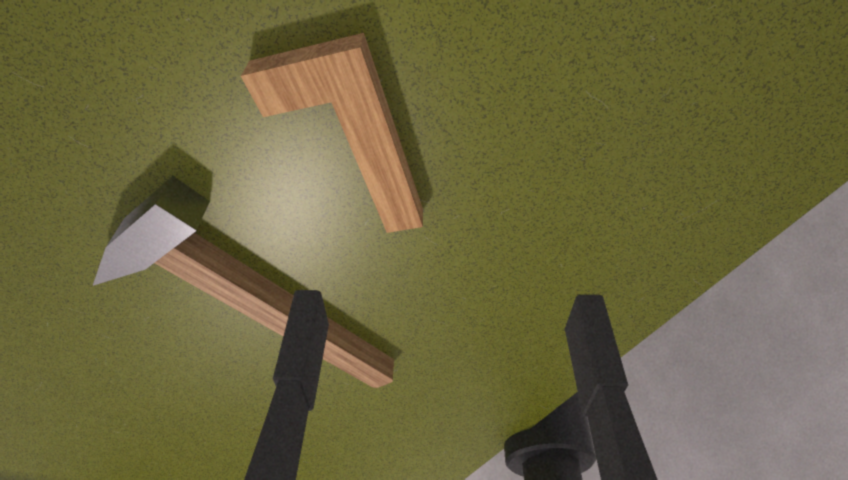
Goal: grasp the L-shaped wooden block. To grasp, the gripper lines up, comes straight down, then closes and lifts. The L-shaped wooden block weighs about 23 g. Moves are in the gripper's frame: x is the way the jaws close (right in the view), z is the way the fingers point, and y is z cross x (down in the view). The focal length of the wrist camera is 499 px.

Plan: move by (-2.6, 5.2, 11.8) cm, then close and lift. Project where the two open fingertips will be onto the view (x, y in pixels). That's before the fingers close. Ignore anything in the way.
(326, 183) and (457, 185)

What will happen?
It's held firmly, and lifts cleanly.

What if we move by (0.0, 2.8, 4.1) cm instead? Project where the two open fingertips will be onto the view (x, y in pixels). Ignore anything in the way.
(352, 264) and (534, 267)

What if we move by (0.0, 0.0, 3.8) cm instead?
(343, 215) and (548, 218)
